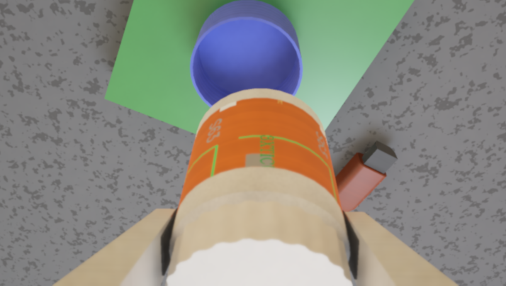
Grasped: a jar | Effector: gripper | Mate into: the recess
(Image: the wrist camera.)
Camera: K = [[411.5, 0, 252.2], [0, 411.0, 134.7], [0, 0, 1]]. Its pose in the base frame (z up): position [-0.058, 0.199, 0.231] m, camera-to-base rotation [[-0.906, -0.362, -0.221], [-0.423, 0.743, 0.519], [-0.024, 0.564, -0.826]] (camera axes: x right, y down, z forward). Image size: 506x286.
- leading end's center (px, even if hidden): x=260, y=143
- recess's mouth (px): x=246, y=72
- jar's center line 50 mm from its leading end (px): x=259, y=243
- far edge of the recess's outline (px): x=244, y=117
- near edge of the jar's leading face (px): x=264, y=91
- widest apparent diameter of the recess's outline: 107 px
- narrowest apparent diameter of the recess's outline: 97 px
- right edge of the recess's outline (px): x=299, y=74
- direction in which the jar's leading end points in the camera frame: [0.02, -0.56, 0.83]
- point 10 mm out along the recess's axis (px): x=245, y=81
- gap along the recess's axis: 49 mm
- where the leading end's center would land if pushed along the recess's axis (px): x=261, y=84
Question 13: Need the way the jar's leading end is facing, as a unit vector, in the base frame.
[0.00, 0.00, -1.00]
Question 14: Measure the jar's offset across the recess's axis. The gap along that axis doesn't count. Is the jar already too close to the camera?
No
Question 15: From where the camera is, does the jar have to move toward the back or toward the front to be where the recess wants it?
front
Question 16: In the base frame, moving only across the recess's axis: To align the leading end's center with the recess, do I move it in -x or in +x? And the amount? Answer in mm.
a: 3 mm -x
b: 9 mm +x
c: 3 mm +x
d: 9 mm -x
b
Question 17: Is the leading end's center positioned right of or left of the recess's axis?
right
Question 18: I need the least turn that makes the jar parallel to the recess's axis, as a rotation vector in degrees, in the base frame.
[0, 0, 0]
